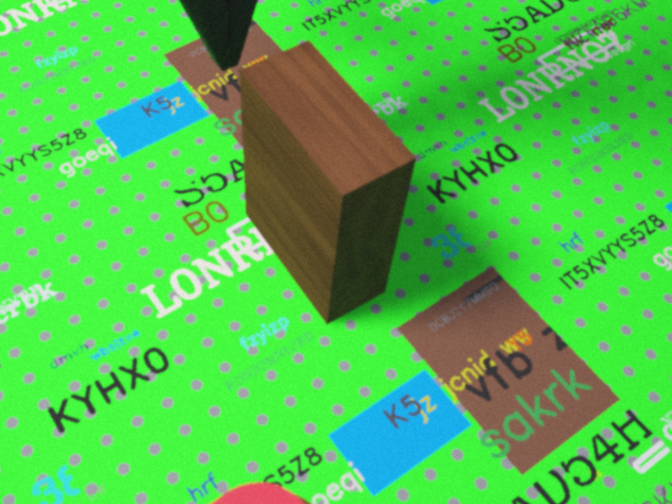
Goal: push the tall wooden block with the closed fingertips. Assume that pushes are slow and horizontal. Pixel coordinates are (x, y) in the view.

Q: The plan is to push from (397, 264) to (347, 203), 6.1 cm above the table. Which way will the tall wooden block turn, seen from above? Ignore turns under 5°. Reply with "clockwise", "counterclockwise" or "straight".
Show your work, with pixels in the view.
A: In the view, it goes mostly up.
The center of mass is at (318, 190). Projected to the push's height, it's at (319, 170).
The push's line passes through the center of mass.
Pushing up, through the center of mass, slides it with almost no turn.
Answer: straight
